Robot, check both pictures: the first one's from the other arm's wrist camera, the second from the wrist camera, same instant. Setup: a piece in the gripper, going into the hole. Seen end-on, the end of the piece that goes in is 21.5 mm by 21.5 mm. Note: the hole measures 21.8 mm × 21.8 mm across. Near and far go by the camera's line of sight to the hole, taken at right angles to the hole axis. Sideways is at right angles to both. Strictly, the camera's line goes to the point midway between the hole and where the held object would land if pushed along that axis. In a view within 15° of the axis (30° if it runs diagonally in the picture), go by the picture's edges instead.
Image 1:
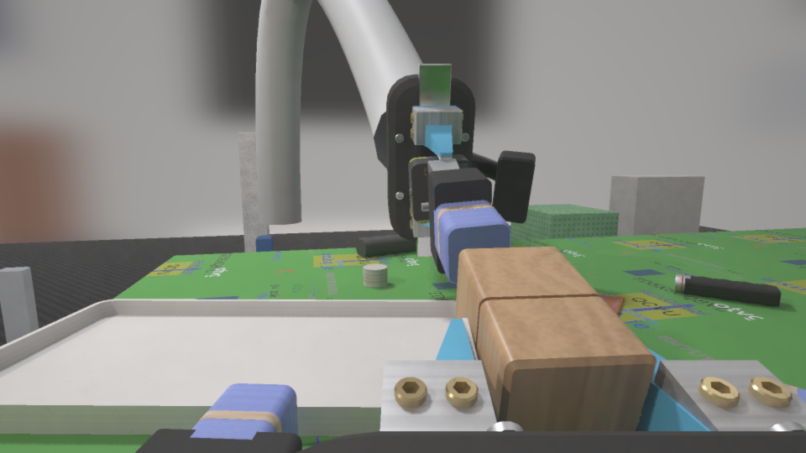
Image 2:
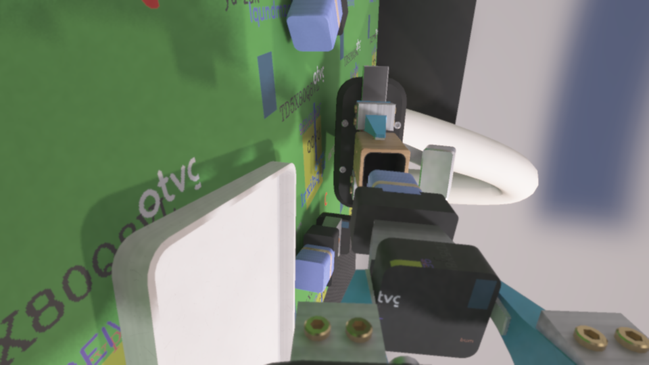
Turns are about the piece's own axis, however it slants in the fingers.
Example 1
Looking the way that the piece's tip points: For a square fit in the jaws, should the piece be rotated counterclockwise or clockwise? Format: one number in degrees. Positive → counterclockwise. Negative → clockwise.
4
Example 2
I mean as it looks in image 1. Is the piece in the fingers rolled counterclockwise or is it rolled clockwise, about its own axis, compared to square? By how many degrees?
Counterclockwise, 4°
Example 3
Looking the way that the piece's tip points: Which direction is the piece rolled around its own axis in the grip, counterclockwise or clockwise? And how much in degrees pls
Clockwise, 4°
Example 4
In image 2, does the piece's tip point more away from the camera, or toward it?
Away
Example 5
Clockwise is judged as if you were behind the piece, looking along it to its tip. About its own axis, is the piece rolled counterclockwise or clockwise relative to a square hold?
Clockwise
